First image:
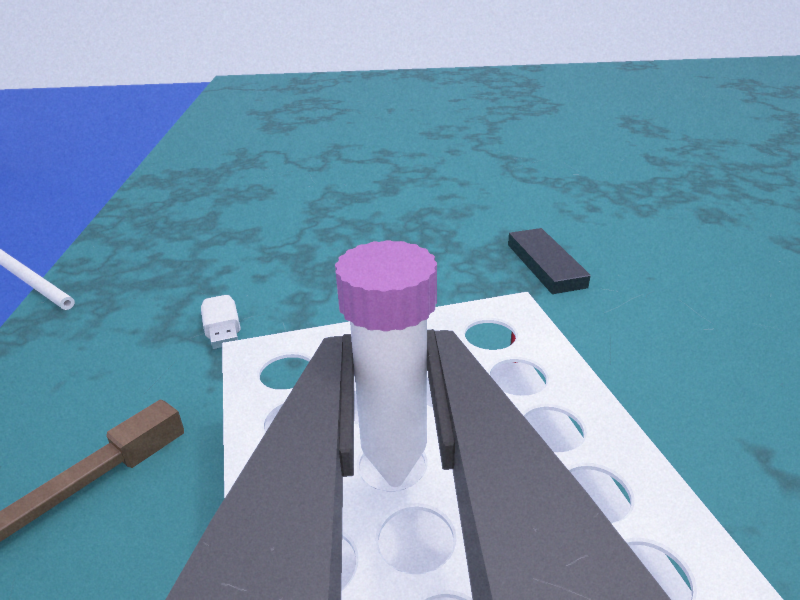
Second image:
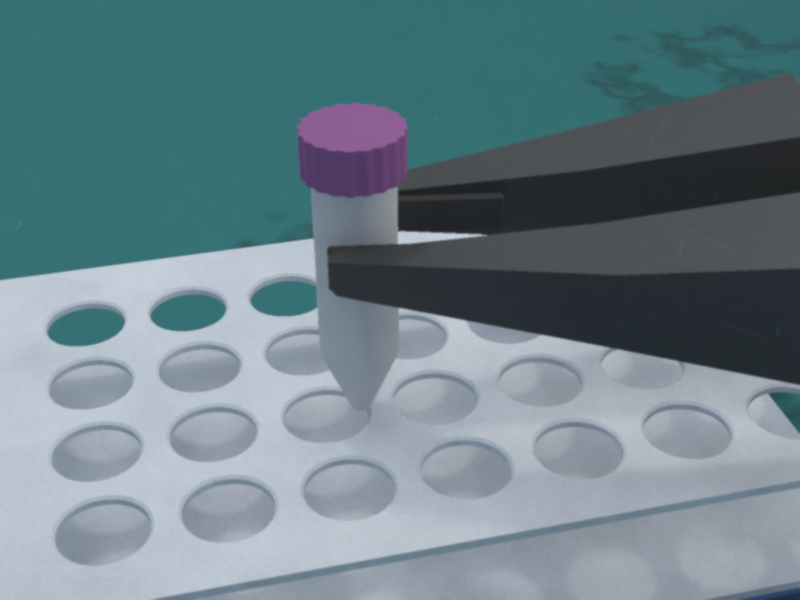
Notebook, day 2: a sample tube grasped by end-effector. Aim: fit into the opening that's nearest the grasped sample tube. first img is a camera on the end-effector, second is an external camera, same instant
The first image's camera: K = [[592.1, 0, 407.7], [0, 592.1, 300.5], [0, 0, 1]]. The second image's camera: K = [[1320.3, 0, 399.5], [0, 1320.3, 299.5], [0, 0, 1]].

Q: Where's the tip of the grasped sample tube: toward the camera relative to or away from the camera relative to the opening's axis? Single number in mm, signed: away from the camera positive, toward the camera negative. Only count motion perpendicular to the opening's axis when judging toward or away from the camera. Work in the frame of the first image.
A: -8
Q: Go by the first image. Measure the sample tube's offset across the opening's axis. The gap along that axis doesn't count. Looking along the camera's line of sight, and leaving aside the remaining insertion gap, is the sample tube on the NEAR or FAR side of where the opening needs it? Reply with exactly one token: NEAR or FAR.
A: NEAR
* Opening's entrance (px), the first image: (392, 462)
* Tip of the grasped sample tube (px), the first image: (395, 480)
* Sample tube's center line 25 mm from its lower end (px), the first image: (392, 414)
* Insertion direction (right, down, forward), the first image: [0.02, 0.84, 0.55]
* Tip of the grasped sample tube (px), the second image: (361, 405)
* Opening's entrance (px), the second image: (325, 413)
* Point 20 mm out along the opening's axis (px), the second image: (321, 340)
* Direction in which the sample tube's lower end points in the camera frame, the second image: [0.01, 0.83, 0.55]
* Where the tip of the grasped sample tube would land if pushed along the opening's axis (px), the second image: (361, 410)
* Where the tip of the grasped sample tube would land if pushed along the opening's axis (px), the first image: (395, 484)
